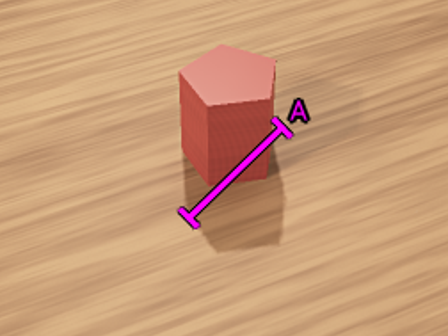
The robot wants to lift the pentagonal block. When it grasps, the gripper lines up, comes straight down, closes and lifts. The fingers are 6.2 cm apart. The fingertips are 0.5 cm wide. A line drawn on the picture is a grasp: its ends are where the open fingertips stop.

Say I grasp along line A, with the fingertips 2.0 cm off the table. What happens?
A finger hits the pentagonal block on the way in.
